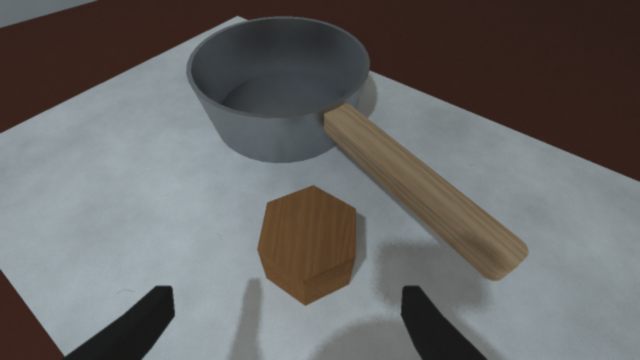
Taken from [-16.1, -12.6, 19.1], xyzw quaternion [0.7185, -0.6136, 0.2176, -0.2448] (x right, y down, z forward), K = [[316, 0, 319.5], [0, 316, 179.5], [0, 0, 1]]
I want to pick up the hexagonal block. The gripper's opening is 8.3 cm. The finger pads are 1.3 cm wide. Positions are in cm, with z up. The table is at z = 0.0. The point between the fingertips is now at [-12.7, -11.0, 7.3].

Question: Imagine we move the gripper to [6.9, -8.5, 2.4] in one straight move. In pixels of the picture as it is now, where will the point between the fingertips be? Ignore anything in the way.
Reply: [311, 88]

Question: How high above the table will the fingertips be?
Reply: 2.4 cm

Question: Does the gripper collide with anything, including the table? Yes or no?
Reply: Yes
